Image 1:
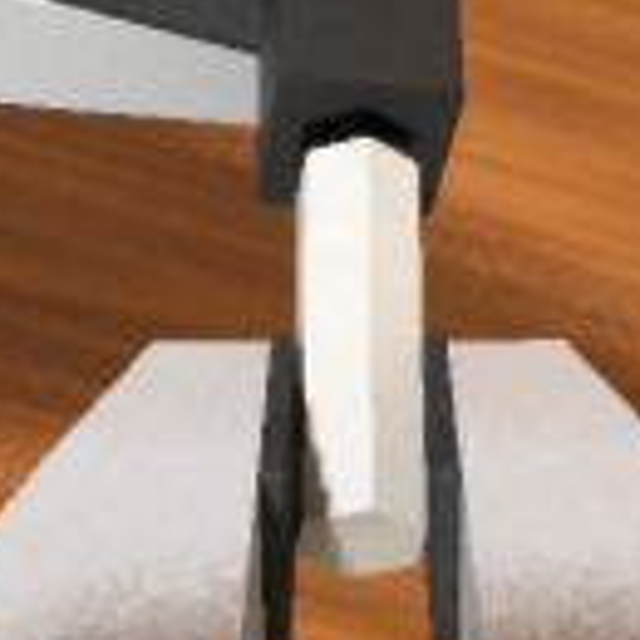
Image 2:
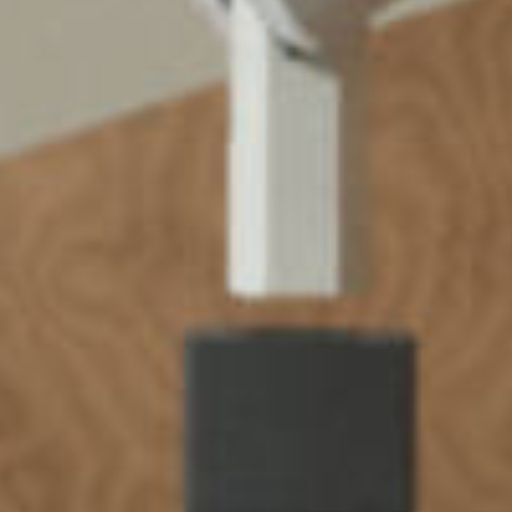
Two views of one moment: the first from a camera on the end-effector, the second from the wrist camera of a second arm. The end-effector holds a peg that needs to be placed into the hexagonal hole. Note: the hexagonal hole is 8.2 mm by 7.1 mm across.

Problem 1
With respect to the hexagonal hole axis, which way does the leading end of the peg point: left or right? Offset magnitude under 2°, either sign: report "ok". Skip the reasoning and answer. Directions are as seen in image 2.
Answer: ok
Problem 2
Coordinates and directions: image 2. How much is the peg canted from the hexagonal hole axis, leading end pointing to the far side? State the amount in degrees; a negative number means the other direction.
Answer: 0
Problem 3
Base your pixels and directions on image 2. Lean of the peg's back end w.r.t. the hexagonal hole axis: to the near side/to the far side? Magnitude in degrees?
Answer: 0°
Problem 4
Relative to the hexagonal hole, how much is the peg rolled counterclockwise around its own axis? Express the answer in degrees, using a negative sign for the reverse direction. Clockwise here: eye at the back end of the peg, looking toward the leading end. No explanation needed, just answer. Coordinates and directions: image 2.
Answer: 0
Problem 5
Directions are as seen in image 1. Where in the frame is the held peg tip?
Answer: [357, 177]
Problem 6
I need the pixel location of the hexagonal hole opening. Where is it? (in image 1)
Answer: [357, 149]
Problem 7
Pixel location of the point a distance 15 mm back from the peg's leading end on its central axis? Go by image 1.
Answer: [358, 384]
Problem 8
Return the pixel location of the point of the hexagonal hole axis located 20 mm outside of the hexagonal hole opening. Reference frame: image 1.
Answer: [360, 426]
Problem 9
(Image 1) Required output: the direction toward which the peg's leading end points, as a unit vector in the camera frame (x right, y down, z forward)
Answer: [-0.03, -0.74, 0.67]
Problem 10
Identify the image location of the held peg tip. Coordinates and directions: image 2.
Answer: [300, 292]
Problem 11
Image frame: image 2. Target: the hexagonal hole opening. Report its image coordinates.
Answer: [300, 332]
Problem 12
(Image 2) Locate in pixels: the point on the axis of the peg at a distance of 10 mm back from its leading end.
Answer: [301, 109]
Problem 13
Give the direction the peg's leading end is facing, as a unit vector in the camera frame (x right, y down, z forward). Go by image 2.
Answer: [-0.01, 1.00, -0.01]
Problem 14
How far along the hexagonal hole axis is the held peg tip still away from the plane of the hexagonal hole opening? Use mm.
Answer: 2.2 mm
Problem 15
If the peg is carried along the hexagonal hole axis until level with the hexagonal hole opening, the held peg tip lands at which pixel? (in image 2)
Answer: [300, 332]
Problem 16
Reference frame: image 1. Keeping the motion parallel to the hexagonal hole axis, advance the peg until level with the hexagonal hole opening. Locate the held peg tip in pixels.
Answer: [357, 149]
